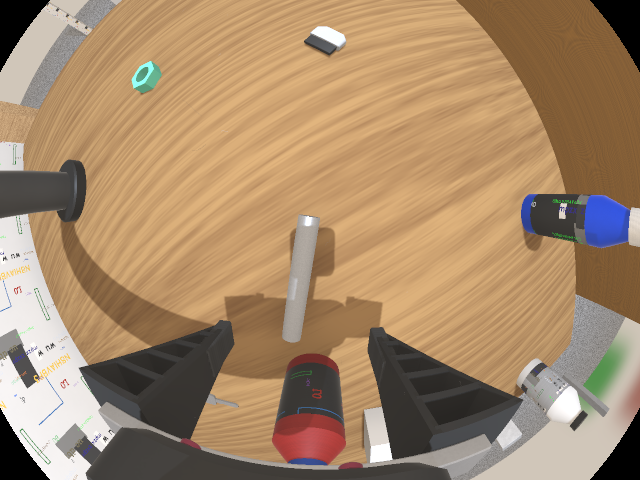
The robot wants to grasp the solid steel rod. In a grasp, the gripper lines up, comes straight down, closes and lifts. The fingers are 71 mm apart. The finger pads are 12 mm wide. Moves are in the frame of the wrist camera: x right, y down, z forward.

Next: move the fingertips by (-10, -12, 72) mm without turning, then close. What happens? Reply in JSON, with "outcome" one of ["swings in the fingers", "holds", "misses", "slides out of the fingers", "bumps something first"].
{"outcome": "slides out of the fingers"}
